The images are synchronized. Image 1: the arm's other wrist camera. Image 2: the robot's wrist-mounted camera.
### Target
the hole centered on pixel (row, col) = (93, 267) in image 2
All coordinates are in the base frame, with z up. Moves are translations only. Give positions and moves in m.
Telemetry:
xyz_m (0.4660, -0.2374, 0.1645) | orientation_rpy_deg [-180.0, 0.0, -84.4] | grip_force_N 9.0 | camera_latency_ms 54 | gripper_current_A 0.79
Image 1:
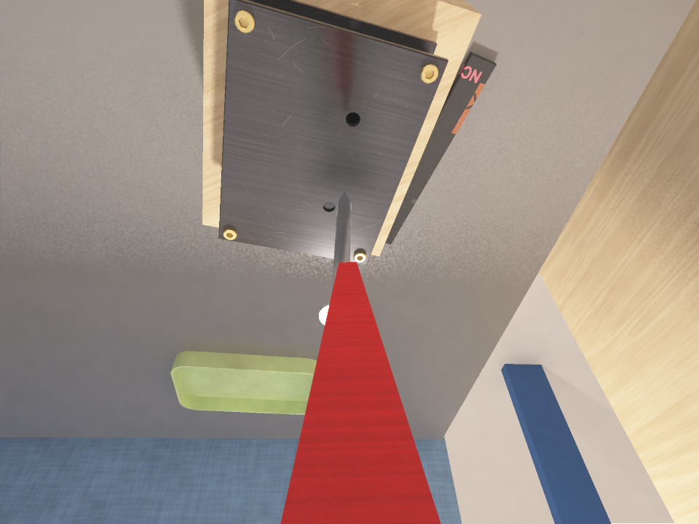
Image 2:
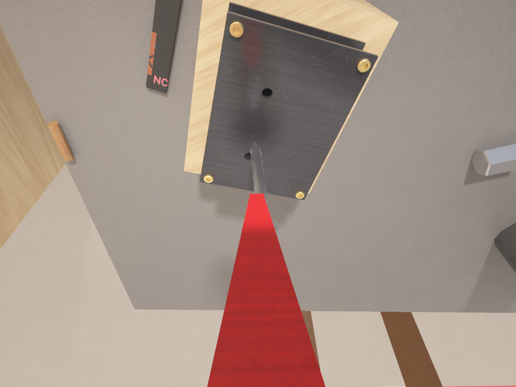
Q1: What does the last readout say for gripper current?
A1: 0.79 A

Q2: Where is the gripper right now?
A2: (0.4660, -0.2374, 0.1645)
